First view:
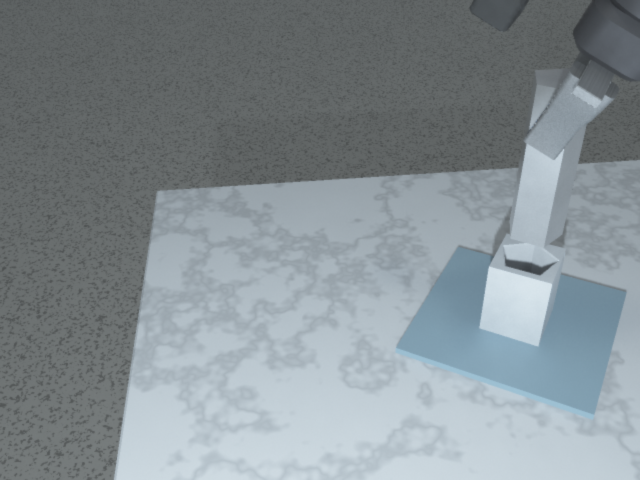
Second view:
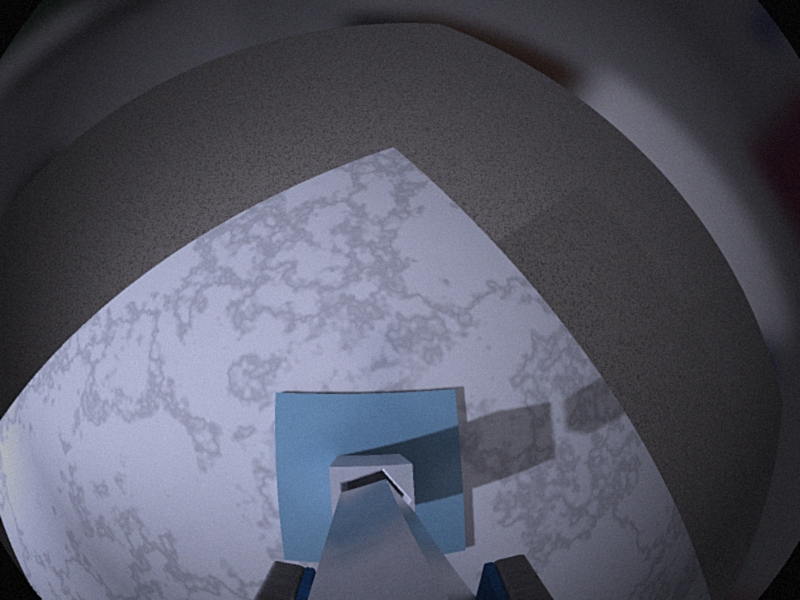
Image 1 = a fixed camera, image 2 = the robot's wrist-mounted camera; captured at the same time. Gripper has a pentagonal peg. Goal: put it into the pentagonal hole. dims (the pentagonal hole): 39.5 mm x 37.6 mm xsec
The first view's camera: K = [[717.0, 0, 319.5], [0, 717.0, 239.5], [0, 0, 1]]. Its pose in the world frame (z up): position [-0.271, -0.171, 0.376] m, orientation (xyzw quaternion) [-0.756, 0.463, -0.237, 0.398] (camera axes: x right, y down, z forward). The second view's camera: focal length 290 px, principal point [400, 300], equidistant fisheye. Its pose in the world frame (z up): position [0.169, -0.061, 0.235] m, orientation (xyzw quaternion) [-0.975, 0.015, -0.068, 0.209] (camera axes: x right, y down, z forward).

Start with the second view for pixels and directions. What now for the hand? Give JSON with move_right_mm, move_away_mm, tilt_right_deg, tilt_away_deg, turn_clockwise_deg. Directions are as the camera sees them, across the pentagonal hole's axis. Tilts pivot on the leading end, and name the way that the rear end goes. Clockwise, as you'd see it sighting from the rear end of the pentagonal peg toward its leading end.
{"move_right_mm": 0.3, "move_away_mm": 0.1, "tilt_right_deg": 0, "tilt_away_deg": 0, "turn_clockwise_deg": -2}
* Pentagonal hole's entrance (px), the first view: [528, 257]
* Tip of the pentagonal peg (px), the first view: [533, 231]
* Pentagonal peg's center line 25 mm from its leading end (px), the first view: [539, 201]
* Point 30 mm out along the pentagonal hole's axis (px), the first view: [535, 223]
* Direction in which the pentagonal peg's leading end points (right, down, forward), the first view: [0.01, 0.82, 0.57]
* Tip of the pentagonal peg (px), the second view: [374, 514]
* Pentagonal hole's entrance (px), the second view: [373, 502]
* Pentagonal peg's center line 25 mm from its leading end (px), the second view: [377, 531]
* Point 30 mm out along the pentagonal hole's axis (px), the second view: [375, 518]
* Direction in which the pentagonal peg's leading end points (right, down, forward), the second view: [-0.13, 0.41, 0.90]
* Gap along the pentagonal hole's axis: 23.1 mm
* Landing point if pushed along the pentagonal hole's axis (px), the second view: [372, 502]
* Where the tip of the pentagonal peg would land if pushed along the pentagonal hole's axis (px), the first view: [528, 257]
